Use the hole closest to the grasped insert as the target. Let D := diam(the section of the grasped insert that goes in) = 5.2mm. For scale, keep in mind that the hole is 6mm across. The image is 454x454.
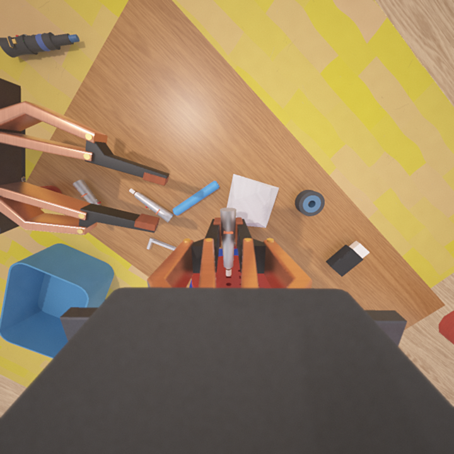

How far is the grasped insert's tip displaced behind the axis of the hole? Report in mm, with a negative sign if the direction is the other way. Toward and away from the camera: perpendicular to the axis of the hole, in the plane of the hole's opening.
1.2
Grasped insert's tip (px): (228, 274)
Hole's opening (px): (228, 284)
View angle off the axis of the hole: 55°
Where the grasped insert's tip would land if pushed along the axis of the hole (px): (228, 283)
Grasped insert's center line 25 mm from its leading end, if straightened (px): (228, 253)
